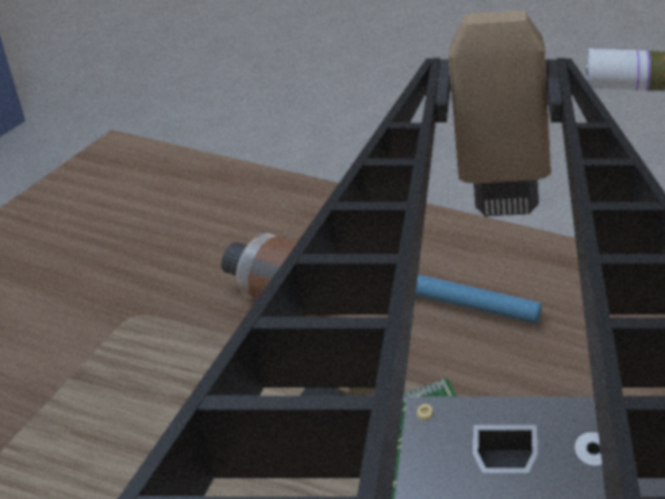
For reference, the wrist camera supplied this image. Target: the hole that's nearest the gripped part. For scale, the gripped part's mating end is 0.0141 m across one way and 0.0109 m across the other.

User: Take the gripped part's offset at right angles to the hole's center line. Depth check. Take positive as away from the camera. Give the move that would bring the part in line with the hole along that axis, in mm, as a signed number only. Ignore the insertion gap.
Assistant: +1.4
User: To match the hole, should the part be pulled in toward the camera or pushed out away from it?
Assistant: Pushed out
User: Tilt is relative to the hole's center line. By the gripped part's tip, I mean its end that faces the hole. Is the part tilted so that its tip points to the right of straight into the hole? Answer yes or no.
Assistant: yes
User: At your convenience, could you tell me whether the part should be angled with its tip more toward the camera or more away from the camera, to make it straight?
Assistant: Away
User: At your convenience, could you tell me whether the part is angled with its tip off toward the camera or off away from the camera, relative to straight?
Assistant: Toward
